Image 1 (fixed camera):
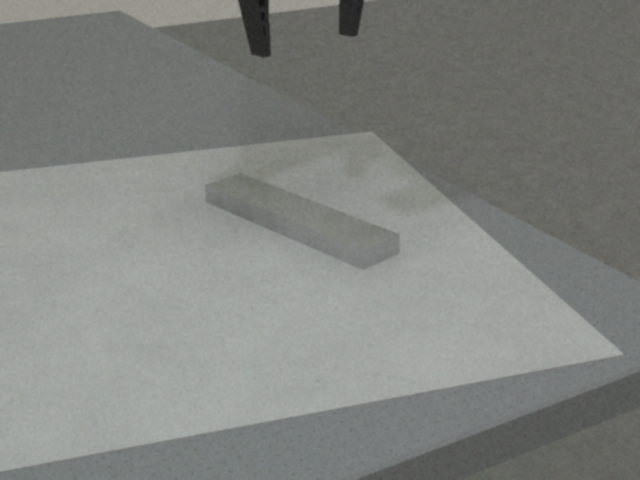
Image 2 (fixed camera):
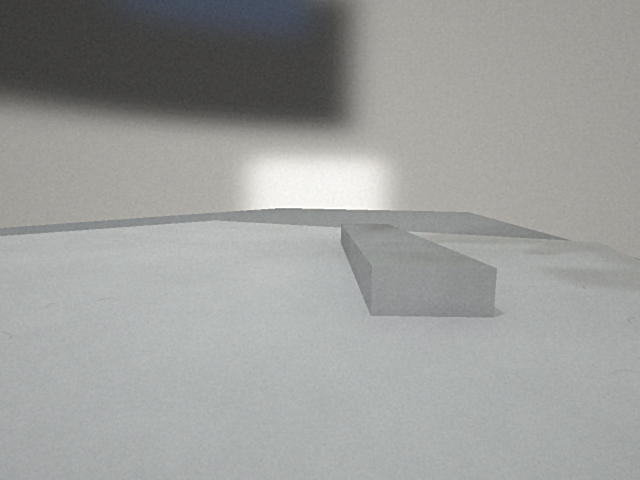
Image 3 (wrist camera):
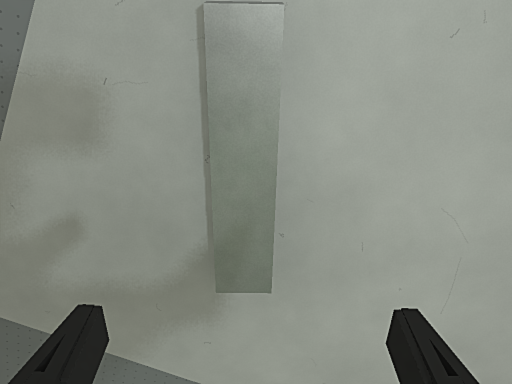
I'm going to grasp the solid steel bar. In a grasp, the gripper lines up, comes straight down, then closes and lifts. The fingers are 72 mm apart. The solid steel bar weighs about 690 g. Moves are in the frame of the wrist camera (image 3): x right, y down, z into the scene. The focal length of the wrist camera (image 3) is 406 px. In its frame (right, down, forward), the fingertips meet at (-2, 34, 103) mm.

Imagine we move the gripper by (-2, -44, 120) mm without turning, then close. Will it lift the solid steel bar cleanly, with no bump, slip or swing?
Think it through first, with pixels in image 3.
Open fingertips: (183, 172) and (314, 175)
Their height above the table: 11 mm
Way in: clear.
The fingers overlap it by 4 mm from their tips.
Width at the pads: 35 mm
Once gripped, the pads press on it head-on.
Weight: about 690 g
Center of mass: (244, 169), 1 mm horizontally from the middle of where it's gripped
The pads can hold that.
Answer: Yes
